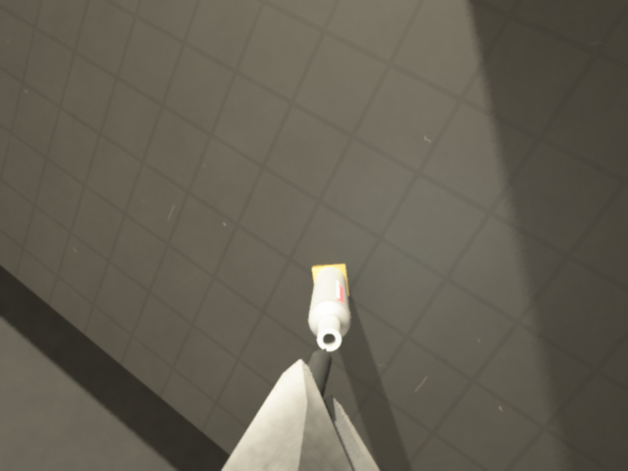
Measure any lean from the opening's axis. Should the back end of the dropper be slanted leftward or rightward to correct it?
It should be slanted rightward.
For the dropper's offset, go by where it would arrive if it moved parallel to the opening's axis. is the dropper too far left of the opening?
yes
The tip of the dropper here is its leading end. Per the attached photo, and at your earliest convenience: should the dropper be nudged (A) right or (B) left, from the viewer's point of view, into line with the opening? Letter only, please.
A
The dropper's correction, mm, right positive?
1.6 mm
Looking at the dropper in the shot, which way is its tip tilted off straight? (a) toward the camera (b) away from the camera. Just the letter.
b
